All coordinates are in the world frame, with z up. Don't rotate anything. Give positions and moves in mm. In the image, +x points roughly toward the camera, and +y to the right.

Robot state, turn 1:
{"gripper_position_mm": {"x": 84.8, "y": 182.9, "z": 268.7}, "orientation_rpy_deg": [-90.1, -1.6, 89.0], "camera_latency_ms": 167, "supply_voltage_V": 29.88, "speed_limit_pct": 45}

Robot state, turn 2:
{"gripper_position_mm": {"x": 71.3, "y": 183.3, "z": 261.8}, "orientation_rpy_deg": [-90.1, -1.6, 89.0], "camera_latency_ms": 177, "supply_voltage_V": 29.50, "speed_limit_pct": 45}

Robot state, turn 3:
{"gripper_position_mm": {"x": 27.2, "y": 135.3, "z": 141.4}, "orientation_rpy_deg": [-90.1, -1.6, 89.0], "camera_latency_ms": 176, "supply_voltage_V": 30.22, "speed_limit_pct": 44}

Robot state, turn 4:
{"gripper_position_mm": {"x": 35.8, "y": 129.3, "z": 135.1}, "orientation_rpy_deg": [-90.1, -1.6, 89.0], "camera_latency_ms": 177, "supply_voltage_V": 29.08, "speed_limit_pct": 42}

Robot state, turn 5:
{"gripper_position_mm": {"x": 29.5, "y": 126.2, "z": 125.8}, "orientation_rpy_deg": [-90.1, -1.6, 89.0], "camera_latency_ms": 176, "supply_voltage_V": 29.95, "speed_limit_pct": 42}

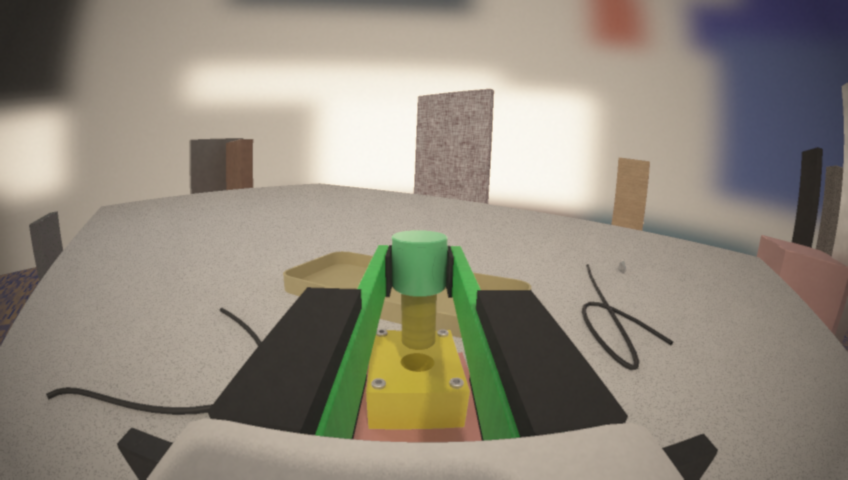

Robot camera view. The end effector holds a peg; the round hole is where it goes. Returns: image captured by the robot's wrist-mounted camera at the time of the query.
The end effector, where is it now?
{"x": 29.5, "y": 126.2, "z": 125.8}
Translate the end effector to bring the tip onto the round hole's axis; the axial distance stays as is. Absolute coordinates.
{"x": 29.7, "y": 126.2, "z": 125.8}
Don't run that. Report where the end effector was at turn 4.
{"x": 35.8, "y": 129.3, "z": 135.1}
